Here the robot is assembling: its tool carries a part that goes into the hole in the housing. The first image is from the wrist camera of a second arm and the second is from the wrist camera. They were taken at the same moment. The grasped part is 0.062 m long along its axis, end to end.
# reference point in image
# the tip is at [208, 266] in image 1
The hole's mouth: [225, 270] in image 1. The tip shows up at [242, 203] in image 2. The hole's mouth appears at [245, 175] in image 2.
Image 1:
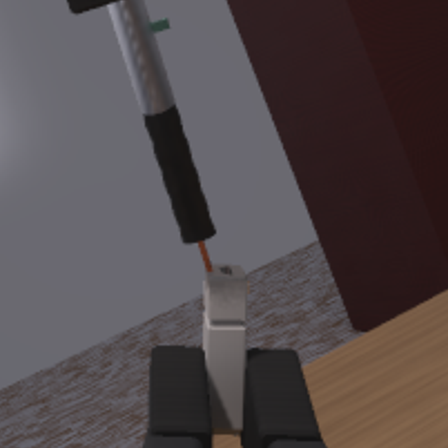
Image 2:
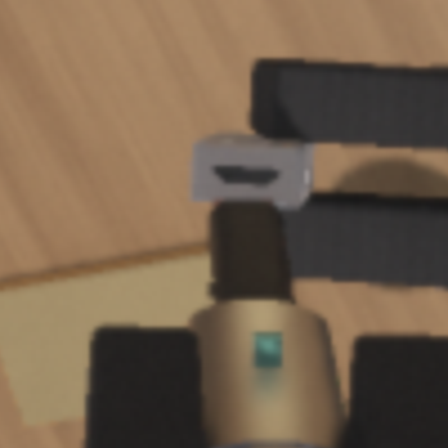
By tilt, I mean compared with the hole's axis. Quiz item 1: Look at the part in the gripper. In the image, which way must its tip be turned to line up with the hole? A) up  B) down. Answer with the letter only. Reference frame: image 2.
B

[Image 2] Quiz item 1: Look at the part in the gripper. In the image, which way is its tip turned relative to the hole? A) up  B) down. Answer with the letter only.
A

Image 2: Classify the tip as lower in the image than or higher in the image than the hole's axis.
lower

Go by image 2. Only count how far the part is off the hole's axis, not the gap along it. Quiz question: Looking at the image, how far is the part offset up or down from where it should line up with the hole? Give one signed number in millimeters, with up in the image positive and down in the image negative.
-3 mm
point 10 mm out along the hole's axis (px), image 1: [227, 204]
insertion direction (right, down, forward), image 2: [0.18, 0.07, 0.98]
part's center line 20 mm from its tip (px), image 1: [169, 143]

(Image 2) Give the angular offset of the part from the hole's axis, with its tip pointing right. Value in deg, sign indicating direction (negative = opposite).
-7.4

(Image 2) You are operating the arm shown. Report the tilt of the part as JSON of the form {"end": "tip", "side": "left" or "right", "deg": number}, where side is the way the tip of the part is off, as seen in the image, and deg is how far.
{"end": "tip", "side": "left", "deg": 7.4}
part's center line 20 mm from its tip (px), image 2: [254, 296]
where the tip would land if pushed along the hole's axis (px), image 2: [243, 202]
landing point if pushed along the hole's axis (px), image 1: [208, 269]
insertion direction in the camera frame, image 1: [-0.02, 1.00, 0.07]

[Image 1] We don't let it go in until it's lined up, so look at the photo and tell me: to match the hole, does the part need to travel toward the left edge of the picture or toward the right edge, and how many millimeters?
Toward the right edge, 3 mm

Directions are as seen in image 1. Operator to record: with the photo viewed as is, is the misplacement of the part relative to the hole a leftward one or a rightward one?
Leftward
